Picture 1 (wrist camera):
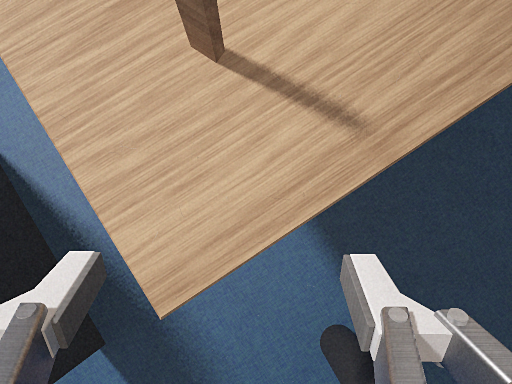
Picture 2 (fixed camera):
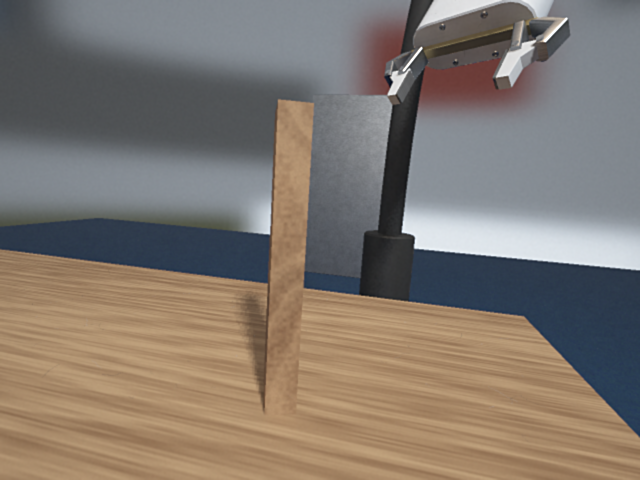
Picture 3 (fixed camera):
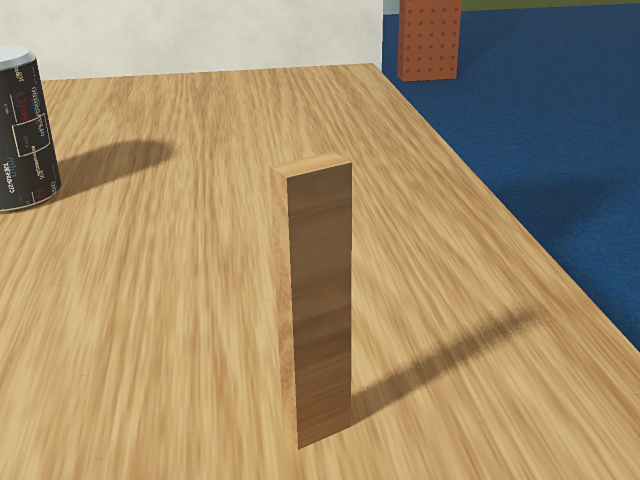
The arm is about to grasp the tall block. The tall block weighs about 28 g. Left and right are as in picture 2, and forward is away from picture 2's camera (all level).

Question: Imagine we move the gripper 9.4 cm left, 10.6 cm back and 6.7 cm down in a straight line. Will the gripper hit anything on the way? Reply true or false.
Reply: false
